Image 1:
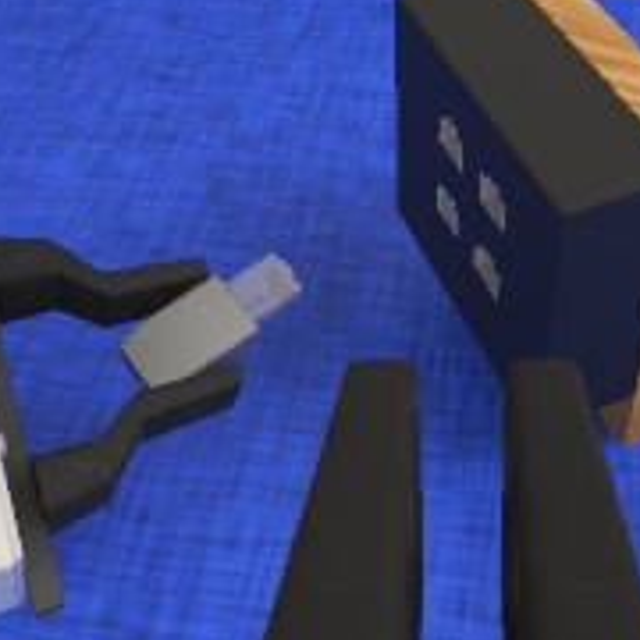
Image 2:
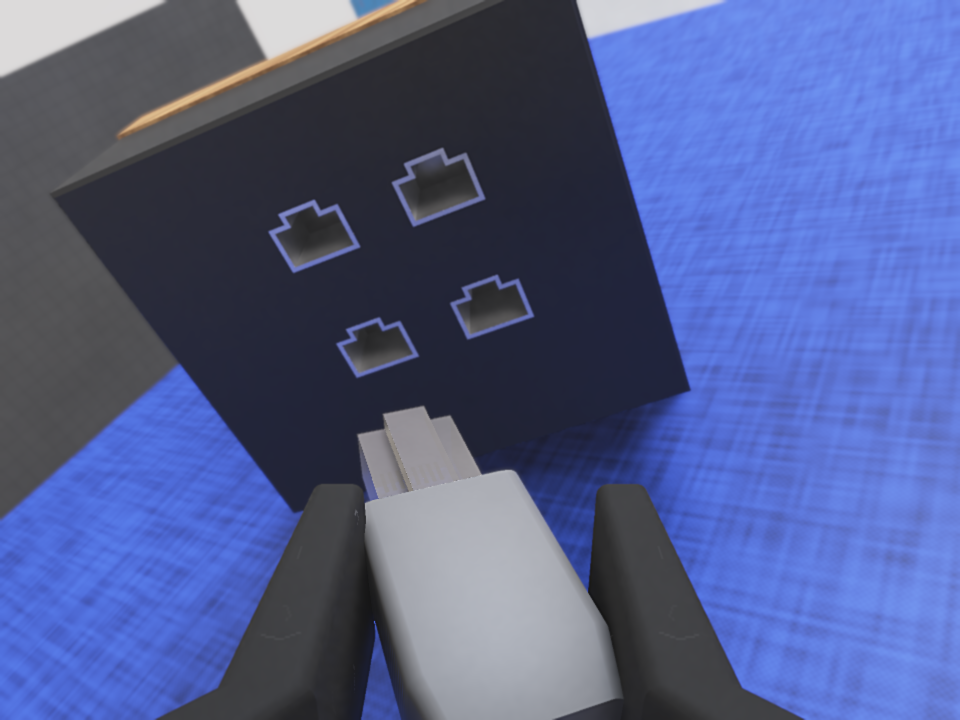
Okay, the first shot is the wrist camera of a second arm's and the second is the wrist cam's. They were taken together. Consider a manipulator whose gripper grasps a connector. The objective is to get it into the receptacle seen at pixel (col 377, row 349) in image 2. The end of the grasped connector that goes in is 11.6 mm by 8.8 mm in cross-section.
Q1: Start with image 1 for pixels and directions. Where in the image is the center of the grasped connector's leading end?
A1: (287,274)
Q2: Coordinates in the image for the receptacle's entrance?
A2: (448,211)
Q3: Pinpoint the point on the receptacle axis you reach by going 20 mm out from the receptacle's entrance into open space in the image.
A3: (382,232)
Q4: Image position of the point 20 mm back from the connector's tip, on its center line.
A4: (219,320)
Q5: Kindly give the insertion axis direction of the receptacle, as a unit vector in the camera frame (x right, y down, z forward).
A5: [0.90, -0.27, 0.34]
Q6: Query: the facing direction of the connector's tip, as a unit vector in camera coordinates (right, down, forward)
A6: [0.73, -0.50, 0.47]
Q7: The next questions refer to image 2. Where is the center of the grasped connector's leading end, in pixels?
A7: (405,445)
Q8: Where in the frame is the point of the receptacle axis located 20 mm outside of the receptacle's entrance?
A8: (365,411)
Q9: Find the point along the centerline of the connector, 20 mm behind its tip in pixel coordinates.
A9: (453,559)
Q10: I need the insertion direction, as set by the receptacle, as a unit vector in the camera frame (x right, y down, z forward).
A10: [-0.01, -0.56, 0.83]
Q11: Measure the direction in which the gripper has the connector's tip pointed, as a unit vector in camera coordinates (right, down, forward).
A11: [-0.33, -0.49, 0.81]
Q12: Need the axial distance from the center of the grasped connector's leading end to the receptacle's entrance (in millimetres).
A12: 51.9
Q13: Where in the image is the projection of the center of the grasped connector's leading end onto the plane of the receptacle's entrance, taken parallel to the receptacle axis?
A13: (426,260)
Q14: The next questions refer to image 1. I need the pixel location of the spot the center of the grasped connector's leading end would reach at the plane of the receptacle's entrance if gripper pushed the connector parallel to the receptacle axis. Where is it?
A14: (477,215)
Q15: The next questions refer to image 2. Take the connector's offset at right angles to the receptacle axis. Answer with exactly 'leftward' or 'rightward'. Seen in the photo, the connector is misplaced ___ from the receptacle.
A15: rightward
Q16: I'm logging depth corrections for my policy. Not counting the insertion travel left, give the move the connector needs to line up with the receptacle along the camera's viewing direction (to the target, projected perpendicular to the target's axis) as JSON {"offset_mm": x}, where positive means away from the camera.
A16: {"offset_mm": 21.2}
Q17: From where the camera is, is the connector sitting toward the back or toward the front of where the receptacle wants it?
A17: front
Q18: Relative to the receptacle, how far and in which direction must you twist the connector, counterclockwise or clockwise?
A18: Twist it 22° counterclockwise.
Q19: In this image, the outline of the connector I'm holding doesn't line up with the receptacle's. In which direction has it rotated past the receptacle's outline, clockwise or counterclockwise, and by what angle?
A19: Clockwise, 22°.
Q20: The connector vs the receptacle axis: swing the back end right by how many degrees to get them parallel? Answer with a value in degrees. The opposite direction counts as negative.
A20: -17
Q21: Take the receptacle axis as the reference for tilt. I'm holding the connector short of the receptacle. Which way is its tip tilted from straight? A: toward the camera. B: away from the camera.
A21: B
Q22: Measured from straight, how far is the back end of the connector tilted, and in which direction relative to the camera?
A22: 6°, toward the camera
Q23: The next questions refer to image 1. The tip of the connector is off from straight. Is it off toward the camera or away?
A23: away
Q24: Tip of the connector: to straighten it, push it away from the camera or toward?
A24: Toward
